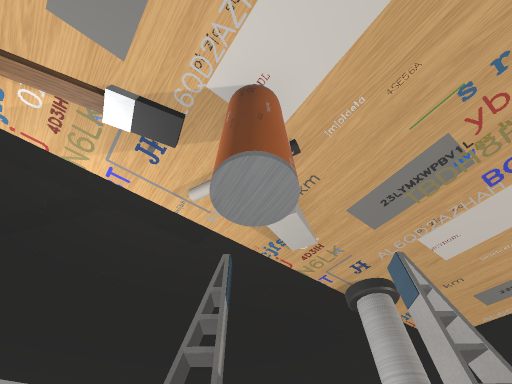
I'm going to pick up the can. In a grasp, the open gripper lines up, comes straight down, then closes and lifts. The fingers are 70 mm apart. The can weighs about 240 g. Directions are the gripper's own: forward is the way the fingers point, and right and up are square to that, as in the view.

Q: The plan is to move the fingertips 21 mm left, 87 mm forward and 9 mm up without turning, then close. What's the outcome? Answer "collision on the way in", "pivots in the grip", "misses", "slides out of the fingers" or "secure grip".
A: secure grip

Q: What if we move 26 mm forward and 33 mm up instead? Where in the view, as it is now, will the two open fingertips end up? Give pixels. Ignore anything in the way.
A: (230, 166) and (388, 164)

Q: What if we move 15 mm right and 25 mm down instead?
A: (264, 292) and (404, 290)
